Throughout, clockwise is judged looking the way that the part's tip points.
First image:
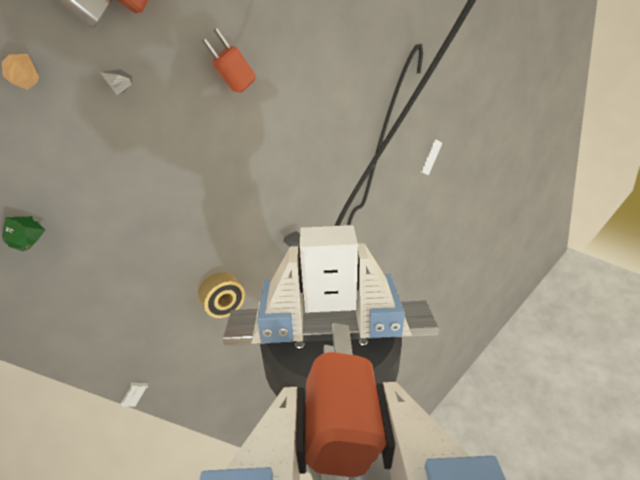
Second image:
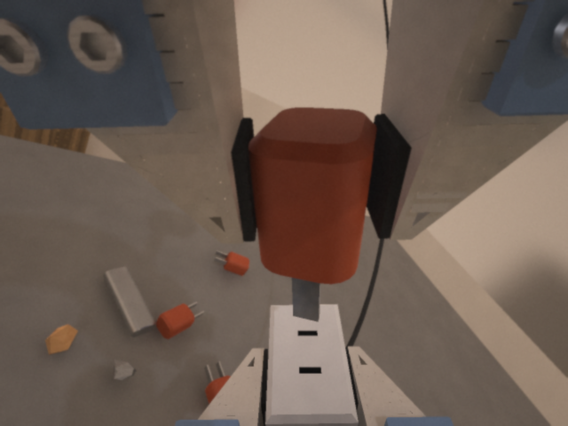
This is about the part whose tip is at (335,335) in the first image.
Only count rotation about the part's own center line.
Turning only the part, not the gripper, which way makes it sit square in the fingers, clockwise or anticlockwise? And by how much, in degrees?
17 degrees anticlockwise

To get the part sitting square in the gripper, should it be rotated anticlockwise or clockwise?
anticlockwise
